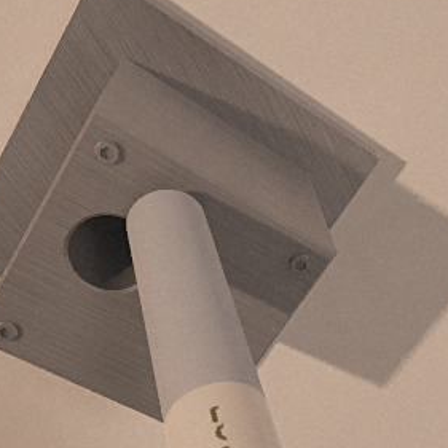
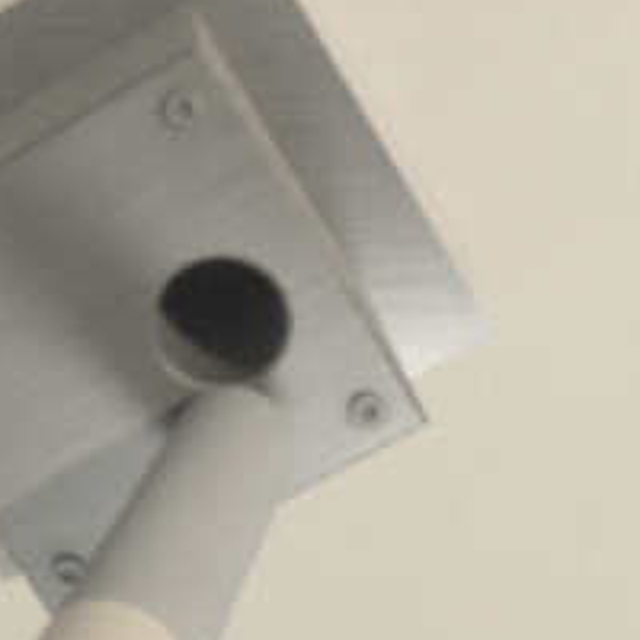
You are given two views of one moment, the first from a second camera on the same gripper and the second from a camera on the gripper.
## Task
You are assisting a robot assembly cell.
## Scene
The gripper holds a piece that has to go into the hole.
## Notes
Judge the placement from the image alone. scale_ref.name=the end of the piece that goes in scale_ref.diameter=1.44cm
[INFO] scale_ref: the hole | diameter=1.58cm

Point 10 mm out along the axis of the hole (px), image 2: (223, 349)
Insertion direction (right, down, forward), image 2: [0.09, -0.20, 0.97]
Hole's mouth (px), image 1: (110, 255)
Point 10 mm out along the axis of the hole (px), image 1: (103, 277)
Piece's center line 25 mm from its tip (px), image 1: (187, 303)
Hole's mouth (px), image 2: (219, 323)
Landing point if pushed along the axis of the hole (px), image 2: (237, 431)
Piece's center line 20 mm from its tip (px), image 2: (198, 516)
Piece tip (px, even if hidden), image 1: (165, 220)
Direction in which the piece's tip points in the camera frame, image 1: [-0.30, -0.64, 0.70]
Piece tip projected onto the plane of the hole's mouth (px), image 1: (166, 215)
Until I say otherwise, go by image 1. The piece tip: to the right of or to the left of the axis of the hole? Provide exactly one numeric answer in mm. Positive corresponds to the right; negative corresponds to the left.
8.5
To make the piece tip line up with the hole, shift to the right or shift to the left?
Left
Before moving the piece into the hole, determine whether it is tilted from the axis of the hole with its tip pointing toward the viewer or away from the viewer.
Toward
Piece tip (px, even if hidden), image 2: (238, 440)
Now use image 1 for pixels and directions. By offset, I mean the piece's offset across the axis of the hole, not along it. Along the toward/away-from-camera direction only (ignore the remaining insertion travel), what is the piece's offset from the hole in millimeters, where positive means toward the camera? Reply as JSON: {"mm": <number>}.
{"mm": 10.7}
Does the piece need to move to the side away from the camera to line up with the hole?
Yes
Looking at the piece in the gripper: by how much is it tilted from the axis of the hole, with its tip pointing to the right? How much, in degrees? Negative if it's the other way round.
-13
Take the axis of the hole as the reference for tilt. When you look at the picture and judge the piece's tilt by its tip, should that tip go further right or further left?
The tip should go further right.
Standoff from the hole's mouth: 2.9 mm
